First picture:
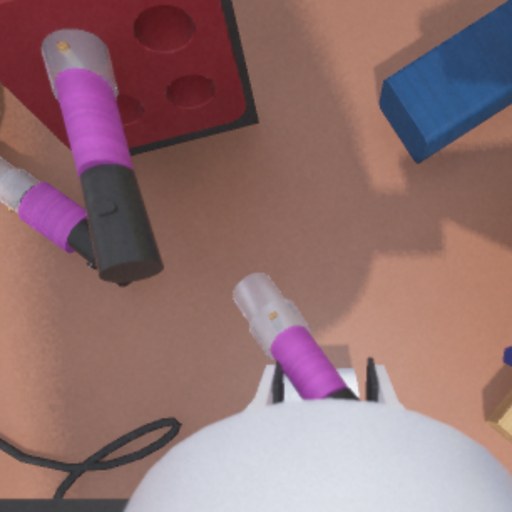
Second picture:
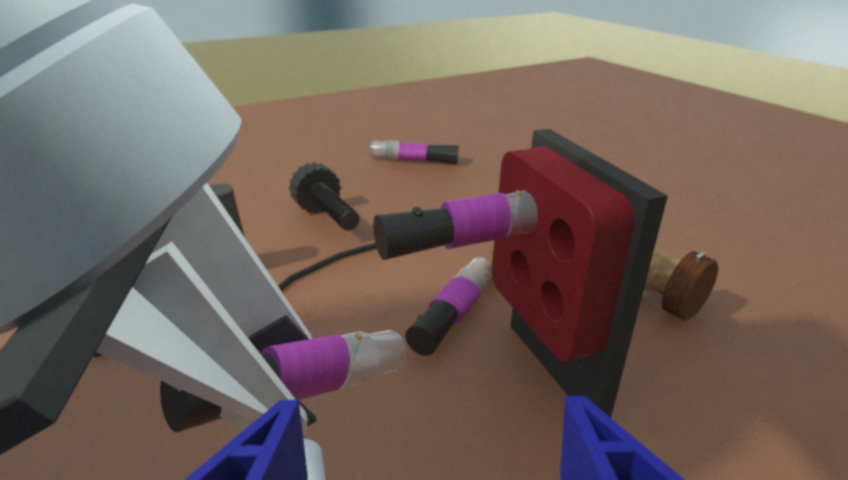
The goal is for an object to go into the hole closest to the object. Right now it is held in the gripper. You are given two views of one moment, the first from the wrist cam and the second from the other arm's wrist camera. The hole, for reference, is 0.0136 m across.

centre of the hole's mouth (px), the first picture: (191, 92)
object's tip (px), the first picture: (251, 287)
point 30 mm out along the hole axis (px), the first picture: (218, 196)
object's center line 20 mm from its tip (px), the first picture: (288, 340)
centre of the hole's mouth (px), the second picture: (551, 300)
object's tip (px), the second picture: (392, 350)
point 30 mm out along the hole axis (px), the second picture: (469, 320)
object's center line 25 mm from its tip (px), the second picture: (323, 365)
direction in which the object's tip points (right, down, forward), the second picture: [0.69, -0.02, 0.73]
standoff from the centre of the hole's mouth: 56.2 mm
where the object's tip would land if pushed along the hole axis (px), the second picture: (554, 309)
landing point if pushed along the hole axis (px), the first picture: (201, 94)
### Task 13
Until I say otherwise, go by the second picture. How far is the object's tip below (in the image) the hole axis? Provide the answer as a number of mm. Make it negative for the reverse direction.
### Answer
3.1
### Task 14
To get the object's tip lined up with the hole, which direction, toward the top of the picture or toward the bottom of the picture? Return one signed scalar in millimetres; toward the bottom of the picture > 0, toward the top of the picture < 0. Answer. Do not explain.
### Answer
-3.1
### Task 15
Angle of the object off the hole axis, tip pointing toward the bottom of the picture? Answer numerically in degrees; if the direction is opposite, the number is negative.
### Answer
1.5
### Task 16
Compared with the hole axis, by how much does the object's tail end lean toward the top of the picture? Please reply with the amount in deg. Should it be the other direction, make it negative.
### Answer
1.5
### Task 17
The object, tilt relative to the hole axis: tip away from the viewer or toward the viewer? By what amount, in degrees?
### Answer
away, 27.6°
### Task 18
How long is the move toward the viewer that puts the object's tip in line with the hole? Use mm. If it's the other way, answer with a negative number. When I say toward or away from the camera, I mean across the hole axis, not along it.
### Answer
-0.4
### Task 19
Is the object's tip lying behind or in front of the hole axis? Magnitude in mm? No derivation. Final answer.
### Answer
in front, 0.4 mm
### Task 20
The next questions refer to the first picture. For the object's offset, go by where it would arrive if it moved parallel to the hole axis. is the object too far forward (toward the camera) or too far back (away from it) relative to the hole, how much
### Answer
too far back, 1.8 mm
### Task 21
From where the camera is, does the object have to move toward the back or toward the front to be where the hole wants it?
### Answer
front
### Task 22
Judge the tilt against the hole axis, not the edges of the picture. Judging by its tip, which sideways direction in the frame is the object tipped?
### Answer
Left
